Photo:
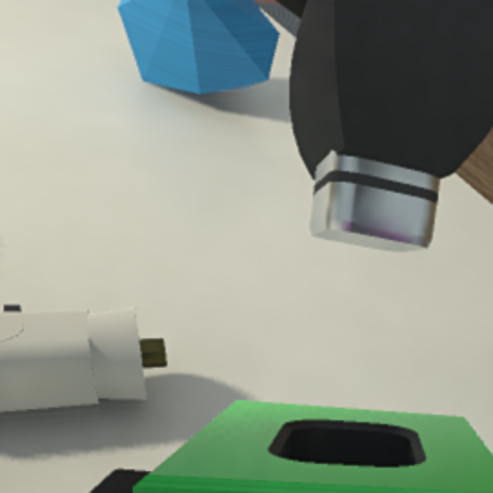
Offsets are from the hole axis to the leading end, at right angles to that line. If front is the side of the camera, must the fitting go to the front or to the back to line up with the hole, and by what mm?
To the front, 6.4 mm.

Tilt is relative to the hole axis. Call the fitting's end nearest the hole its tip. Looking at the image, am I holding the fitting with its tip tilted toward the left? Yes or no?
Yes

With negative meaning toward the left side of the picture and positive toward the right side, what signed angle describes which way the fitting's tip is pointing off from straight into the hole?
-3°

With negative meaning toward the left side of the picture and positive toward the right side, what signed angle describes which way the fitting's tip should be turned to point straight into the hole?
+3°
